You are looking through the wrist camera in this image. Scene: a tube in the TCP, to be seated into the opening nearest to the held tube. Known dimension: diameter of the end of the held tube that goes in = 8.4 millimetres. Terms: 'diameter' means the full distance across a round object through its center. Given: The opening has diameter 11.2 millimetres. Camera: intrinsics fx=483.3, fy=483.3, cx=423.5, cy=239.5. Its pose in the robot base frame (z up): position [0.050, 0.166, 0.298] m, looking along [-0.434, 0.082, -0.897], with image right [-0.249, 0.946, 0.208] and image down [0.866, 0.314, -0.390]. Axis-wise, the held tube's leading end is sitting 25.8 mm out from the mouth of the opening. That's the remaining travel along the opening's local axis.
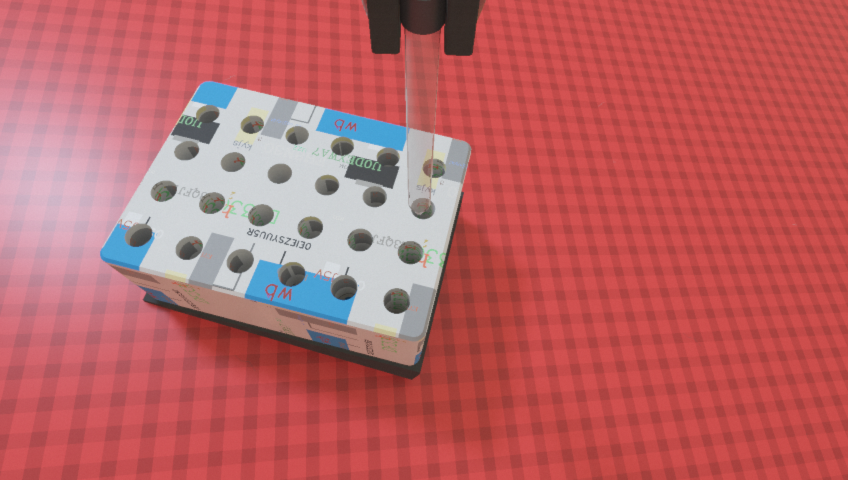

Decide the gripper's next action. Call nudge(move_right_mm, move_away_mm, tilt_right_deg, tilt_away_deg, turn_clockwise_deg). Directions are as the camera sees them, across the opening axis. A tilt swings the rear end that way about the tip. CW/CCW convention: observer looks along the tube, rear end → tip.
nudge(-1.9, -5.8, 2, 0, 0)

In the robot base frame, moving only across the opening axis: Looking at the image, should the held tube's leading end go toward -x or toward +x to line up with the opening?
+x

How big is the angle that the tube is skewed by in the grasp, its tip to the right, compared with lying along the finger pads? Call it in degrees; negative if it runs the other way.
0.0

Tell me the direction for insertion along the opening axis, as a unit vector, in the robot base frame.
[0.00, 0.15, -0.99]

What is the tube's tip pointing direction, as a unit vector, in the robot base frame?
[-0.01, 0.19, -0.98]

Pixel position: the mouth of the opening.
[410, 252]

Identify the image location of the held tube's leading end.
[419, 212]

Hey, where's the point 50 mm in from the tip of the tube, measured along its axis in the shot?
[420, 129]

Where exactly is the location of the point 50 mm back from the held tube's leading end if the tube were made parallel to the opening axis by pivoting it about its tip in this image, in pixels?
[427, 130]

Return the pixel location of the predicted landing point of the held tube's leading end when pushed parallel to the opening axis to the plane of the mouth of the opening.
[416, 240]
